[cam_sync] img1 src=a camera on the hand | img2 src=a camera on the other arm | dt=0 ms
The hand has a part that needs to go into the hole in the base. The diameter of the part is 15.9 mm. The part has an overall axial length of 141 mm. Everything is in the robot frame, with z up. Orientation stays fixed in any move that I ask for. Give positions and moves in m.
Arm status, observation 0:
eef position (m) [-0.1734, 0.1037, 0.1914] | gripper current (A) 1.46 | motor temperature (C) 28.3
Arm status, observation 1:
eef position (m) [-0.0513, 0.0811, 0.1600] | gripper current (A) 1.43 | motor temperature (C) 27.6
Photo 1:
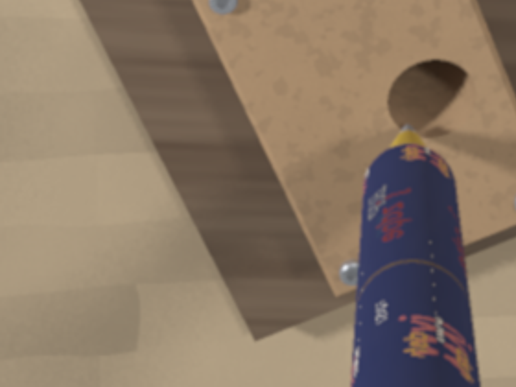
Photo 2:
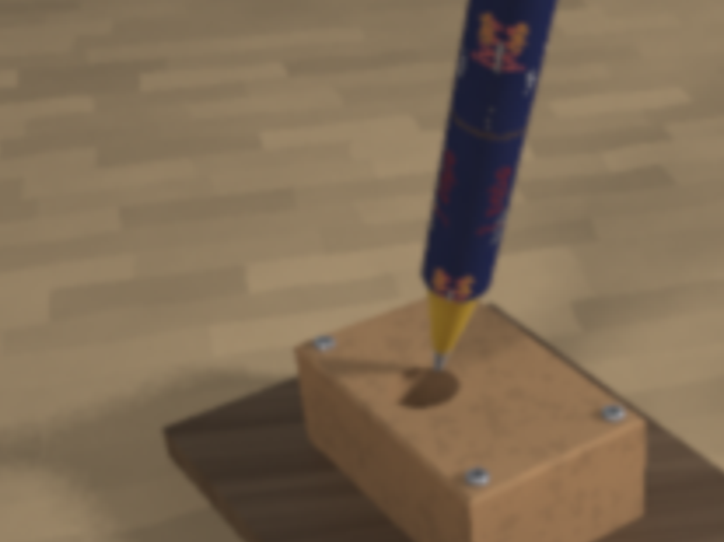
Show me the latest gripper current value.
1.43 A
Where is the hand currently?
[-0.0513, 0.0811, 0.1600]
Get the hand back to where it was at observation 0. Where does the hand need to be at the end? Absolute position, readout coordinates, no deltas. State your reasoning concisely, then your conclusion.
Now at [-0.0513, 0.0811, 0.1600]
Move by [-0.1221, 0.0226, 0.0314]
x: -0.0513 - 0.1221 = -0.1734
y: 0.0811 + 0.0226 = 0.1037
z: 0.1600 + 0.0314 = 0.1914
=> [-0.1734, 0.1037, 0.1914]
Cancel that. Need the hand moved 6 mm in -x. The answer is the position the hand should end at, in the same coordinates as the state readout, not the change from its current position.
[-0.0573, 0.0811, 0.1600]
